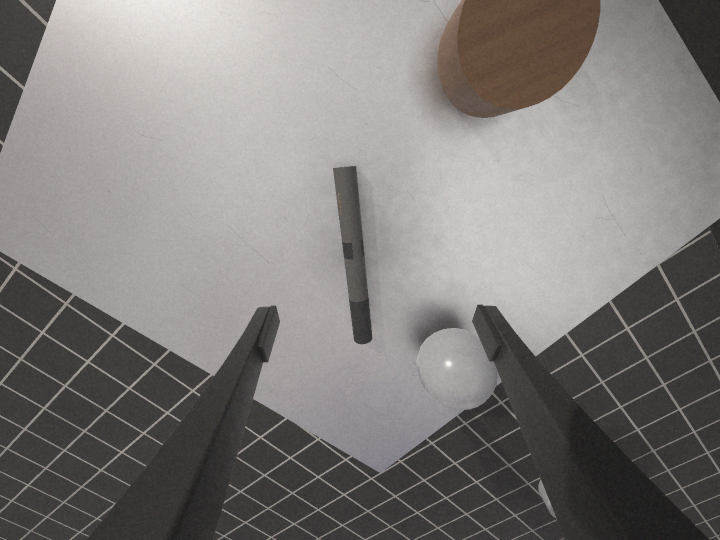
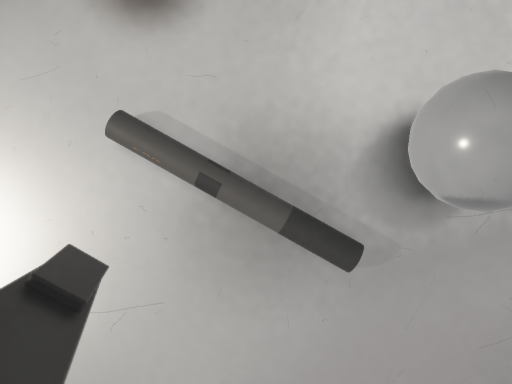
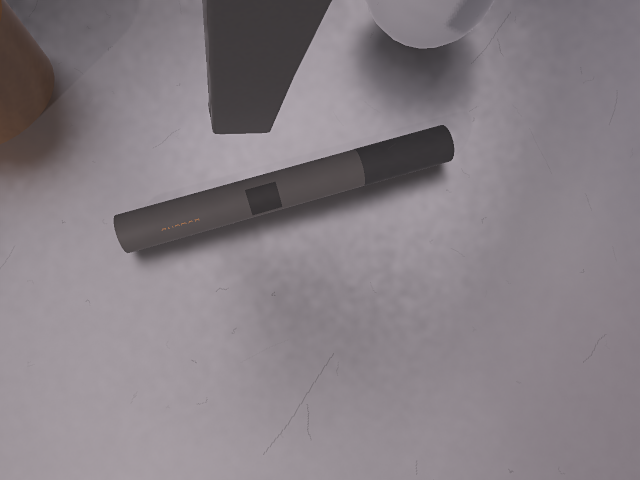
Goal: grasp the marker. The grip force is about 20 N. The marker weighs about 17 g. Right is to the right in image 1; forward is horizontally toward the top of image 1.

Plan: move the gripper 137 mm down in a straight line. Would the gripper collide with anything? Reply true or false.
true
